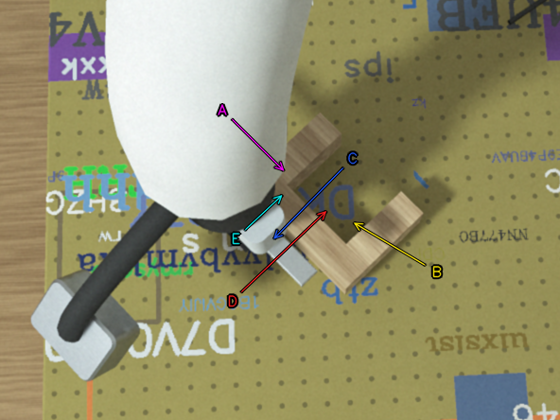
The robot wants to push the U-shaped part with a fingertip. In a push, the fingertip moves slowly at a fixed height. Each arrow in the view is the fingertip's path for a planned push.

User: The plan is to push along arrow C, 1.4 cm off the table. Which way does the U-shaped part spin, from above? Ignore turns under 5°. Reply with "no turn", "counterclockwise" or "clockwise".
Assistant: counterclockwise
